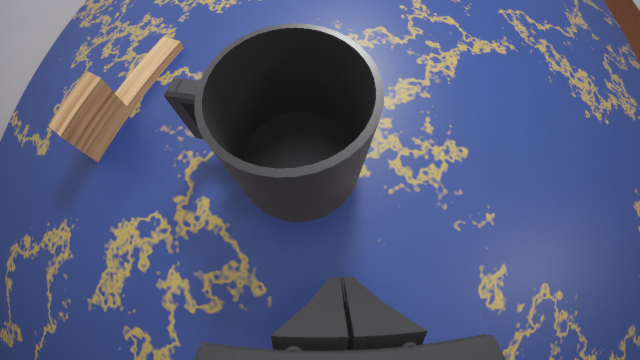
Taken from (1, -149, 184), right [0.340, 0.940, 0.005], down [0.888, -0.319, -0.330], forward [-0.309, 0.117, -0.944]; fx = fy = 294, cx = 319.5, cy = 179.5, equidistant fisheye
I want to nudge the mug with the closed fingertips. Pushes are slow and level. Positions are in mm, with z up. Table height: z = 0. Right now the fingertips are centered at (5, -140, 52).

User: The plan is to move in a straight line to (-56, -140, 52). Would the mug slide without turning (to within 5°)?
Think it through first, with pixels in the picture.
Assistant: The push goes from (341, 281) to (296, 160).
In the picture, it goes mostly up.
The center of mass is at (285, 136). Projected to the push's height, it's at (281, 120).
The push's line passes through the center of mass.
Pushing up, through the center of mass, slides it with almost no turn.
Answer: Yes.
